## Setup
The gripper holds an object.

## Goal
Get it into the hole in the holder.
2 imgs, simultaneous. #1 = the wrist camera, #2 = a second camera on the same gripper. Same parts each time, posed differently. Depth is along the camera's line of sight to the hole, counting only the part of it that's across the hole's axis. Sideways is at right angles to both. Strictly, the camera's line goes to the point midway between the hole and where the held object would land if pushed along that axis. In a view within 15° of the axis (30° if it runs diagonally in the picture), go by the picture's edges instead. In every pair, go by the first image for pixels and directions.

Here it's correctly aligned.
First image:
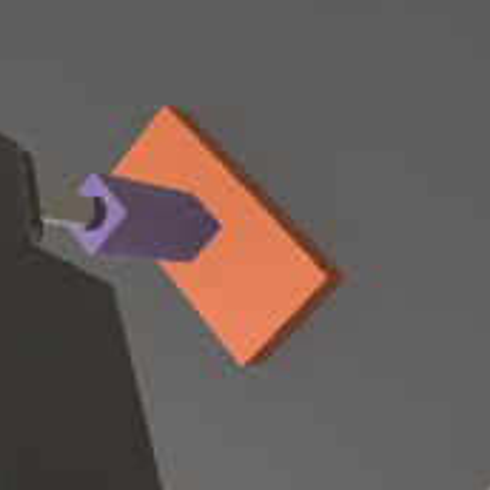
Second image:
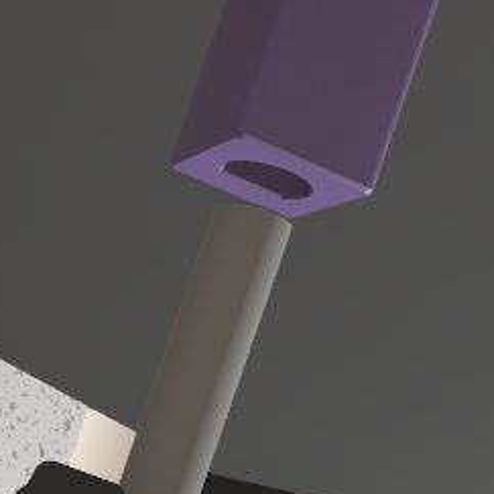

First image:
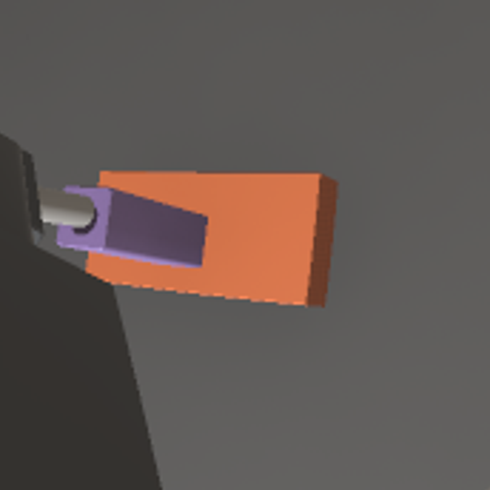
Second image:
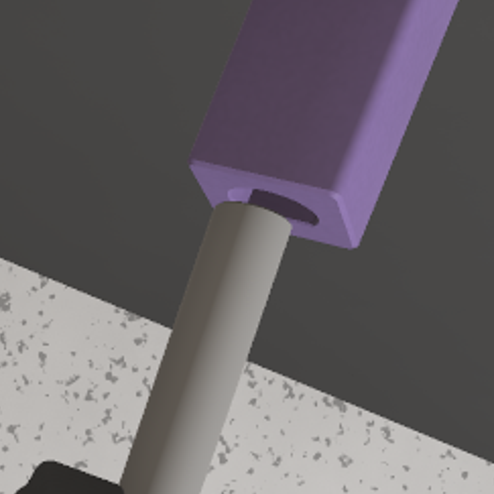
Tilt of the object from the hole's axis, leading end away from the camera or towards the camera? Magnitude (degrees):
away, 0.6 degrees

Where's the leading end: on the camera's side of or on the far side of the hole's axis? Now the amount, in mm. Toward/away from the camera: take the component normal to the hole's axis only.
camera's side, 1 mm

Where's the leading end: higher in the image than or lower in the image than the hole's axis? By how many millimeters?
higher, 1 mm
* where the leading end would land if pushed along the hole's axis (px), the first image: [86, 212]
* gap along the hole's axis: 2 mm

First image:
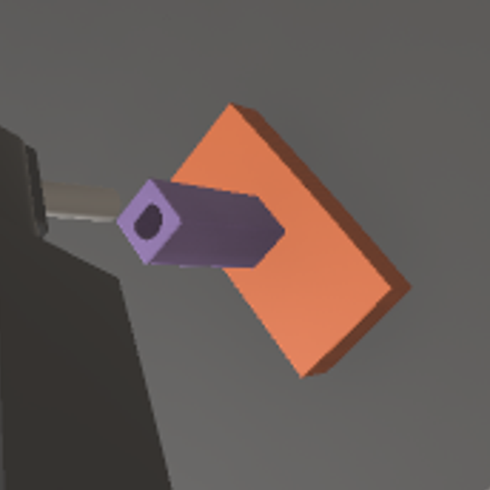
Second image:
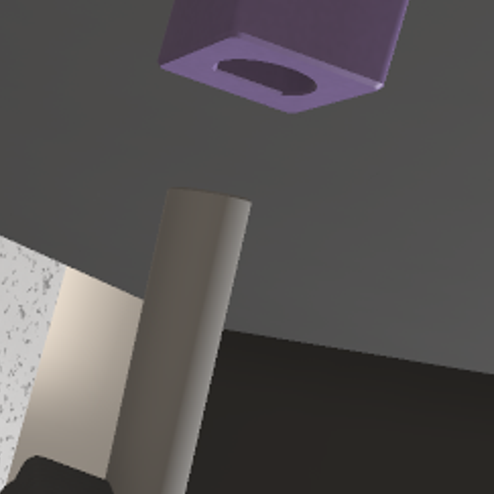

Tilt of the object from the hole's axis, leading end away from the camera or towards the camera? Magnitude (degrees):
towards, 7.8 degrees

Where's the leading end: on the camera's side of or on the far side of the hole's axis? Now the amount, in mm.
far side, 3 mm

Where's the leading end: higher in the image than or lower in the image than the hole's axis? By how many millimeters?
higher, 3 mm
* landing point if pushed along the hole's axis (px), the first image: [139, 208]
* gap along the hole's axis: 10 mm

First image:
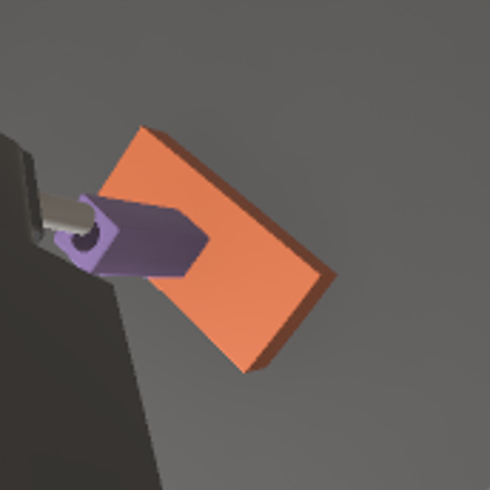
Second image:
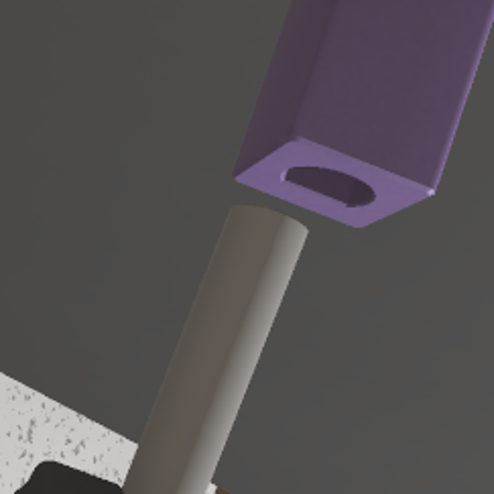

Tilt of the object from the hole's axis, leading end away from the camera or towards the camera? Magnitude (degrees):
towards, 3.0 degrees

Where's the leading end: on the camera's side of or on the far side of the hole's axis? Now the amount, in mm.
camera's side, 3 mm

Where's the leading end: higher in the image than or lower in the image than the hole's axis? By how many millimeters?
higher, 4 mm
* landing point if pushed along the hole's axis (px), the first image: [96, 220]
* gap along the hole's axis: 5 mm

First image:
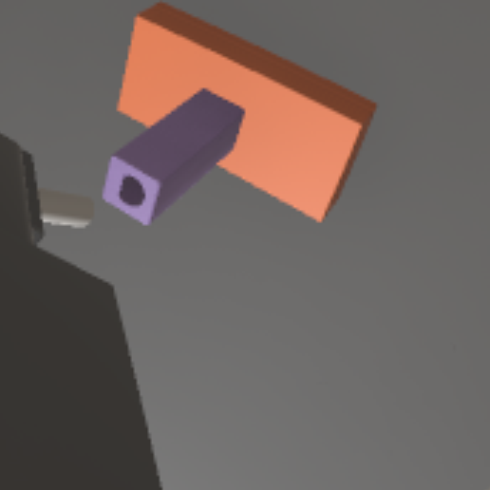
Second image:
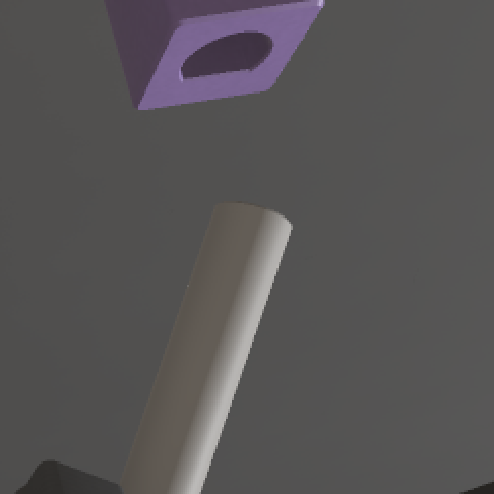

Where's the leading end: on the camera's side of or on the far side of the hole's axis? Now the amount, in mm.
far side, 2 mm

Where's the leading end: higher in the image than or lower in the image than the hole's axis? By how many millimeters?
higher, 3 mm
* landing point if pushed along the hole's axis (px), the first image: [118, 183]
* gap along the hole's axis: 15 mm

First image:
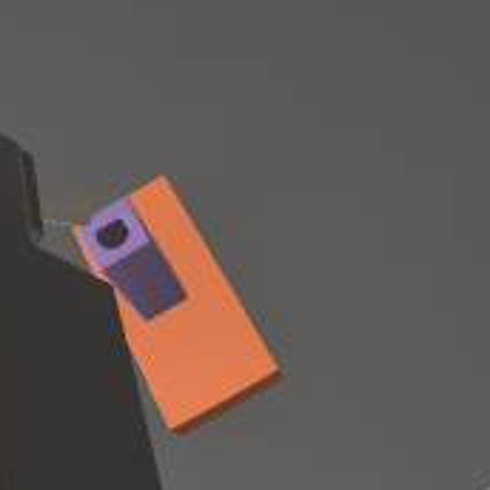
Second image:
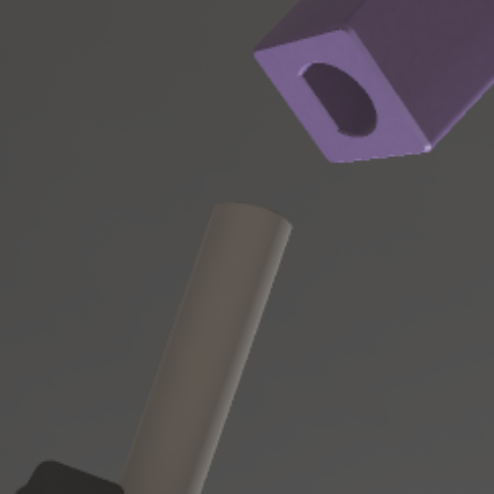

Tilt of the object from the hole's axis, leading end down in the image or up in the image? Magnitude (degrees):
up, 12.0 degrees

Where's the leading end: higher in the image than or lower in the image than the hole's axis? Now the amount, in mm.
higher, 1 mm

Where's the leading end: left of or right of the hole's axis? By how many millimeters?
left, 4 mm
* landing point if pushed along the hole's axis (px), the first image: [98, 230]
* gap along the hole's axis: 13 mm
